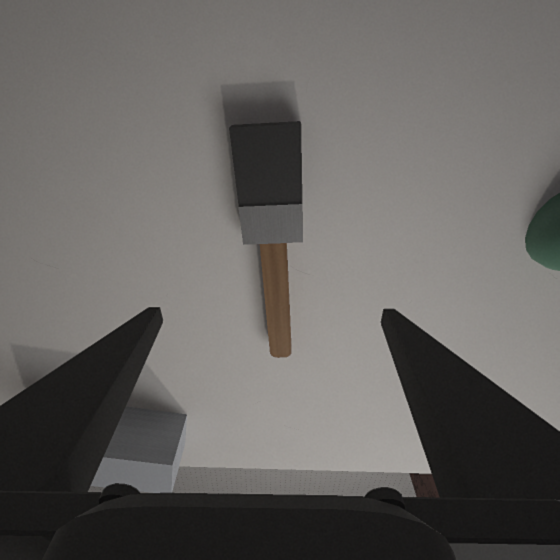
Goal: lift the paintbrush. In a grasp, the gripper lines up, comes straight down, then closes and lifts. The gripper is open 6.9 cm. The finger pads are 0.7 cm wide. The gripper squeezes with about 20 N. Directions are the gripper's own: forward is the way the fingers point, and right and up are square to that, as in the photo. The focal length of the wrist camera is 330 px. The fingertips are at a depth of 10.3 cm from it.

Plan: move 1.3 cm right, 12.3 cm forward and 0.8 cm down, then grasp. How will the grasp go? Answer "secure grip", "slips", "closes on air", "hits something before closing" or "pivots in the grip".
hits something before closing

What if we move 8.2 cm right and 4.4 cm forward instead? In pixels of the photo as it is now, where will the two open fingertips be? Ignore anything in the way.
[387, 251] and [551, 251]

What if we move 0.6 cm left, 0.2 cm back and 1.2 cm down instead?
[150, 345] and [360, 347]
